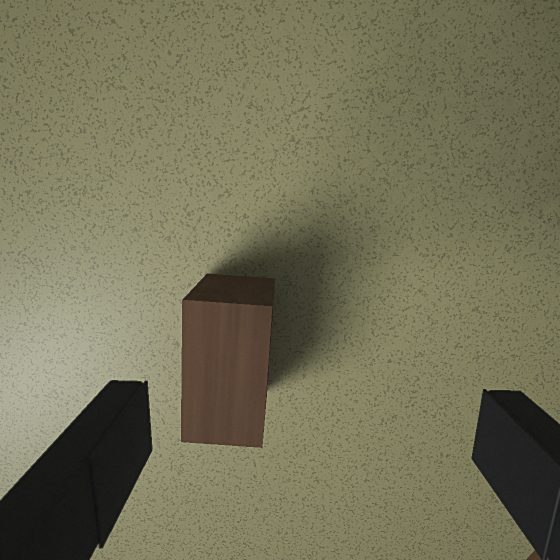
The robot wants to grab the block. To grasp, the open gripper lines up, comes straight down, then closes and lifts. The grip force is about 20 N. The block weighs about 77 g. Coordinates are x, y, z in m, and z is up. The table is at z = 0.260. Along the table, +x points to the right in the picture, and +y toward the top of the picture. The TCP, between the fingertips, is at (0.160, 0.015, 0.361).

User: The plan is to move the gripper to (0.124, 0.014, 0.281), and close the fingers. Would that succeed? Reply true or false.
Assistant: true
